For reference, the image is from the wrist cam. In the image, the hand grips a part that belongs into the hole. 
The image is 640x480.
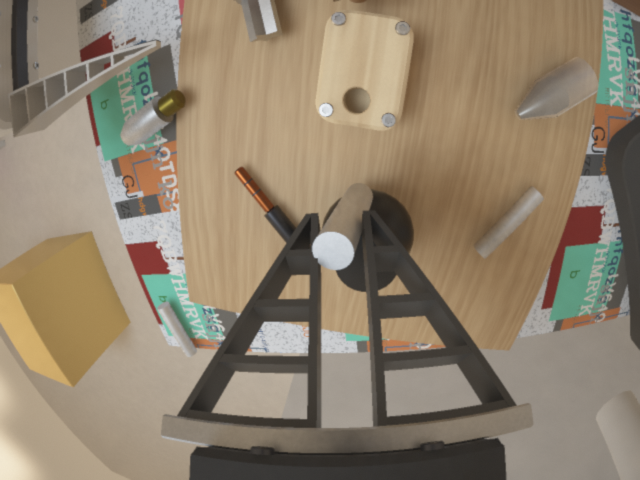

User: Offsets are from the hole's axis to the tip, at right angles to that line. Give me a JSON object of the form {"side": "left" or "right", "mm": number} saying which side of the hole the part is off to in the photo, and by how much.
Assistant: {"side": "right", "mm": 2.6}
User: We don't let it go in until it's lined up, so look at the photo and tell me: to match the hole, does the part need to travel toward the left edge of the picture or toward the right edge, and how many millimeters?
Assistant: Toward the left edge, 2.6 mm
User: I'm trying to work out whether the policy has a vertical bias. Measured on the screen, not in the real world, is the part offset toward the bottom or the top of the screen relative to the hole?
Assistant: Bottom
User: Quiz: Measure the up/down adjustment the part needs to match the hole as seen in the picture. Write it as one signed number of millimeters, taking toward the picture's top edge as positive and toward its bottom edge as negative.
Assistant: +37.5 mm
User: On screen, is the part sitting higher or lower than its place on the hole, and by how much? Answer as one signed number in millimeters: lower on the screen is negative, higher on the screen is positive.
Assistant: -37.5 mm
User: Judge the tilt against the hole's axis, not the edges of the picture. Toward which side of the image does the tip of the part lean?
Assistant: Right
